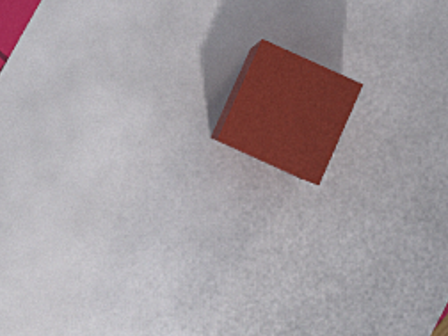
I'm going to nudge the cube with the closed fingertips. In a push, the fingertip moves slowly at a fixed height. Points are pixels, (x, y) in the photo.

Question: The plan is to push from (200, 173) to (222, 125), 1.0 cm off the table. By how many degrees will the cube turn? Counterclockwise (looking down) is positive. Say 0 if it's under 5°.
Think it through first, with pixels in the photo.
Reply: In the photo, it goes mostly up.
The center of mass is at (282, 112). Projected to the push's height, it's at (277, 113).
The push's line passes left of the center of mass.
Pushing up, left of the center of mass, turns it clockwise.
Answer: -16
